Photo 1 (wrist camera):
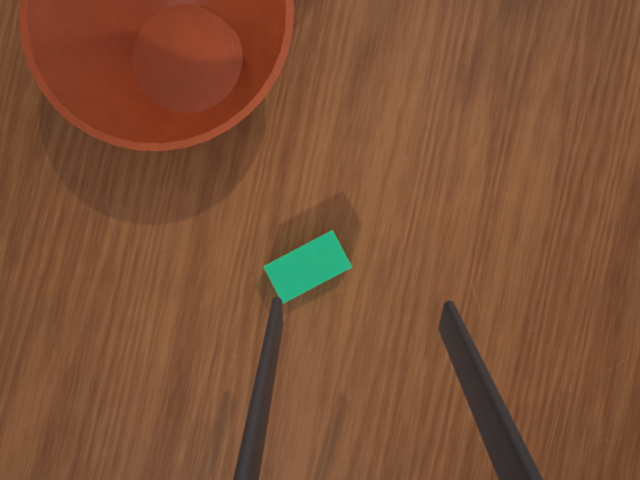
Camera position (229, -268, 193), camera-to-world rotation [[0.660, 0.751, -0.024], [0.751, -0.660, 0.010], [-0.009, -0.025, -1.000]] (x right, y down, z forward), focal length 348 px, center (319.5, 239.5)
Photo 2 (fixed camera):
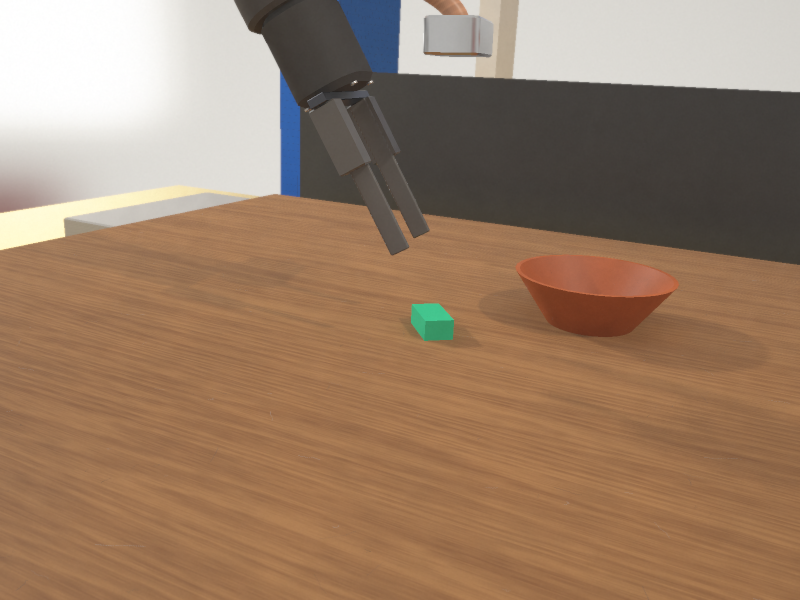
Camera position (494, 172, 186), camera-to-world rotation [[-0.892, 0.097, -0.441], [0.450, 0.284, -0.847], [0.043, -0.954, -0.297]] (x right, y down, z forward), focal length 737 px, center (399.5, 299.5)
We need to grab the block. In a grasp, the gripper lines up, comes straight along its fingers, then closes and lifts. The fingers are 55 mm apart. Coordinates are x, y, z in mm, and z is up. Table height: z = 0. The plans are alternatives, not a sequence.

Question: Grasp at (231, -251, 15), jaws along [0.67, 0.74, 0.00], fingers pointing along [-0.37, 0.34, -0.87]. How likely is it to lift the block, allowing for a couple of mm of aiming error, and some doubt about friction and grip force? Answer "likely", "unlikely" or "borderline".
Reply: unlikely

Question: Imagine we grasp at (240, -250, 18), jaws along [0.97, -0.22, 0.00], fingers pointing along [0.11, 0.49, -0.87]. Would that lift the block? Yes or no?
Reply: No

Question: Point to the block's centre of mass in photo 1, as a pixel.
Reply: (308, 266)

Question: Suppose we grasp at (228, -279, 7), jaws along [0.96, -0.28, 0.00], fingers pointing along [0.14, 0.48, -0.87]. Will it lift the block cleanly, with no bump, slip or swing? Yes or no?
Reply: Yes

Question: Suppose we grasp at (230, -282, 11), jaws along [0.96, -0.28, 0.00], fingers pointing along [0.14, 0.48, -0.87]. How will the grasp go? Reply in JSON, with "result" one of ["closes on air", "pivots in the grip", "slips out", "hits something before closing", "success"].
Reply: {"result": "success"}

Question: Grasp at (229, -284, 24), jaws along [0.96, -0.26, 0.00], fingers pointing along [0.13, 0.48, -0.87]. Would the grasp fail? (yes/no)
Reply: yes
